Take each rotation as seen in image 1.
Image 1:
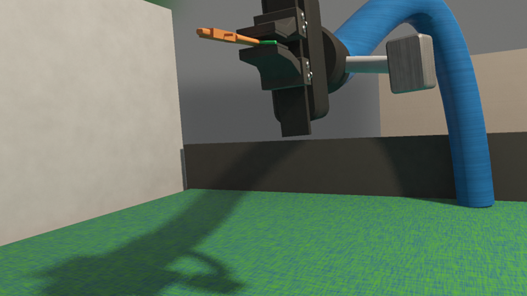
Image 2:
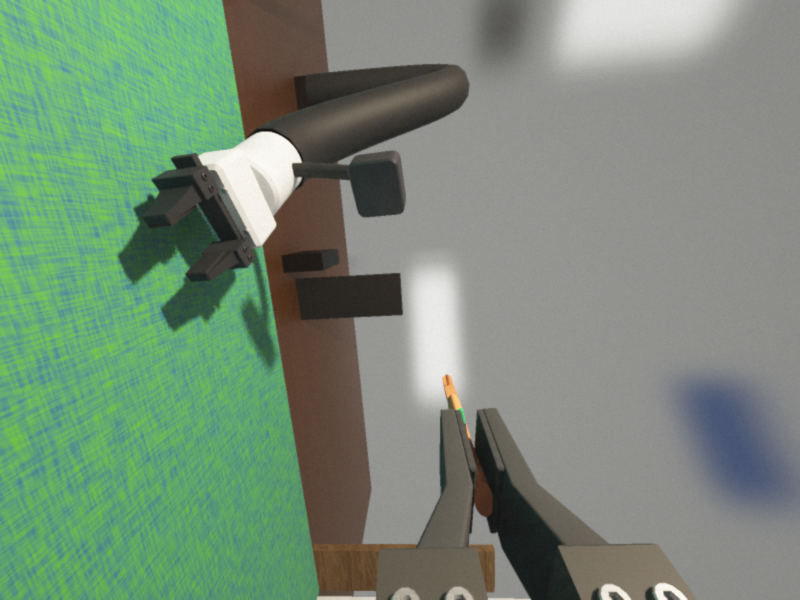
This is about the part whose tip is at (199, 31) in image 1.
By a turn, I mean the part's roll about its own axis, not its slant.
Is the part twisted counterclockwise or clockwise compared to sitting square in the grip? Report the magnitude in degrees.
Clockwise, 11 deg
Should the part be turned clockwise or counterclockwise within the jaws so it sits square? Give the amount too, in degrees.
Counterclockwise, 11 deg
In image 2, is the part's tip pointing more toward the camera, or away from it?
Away
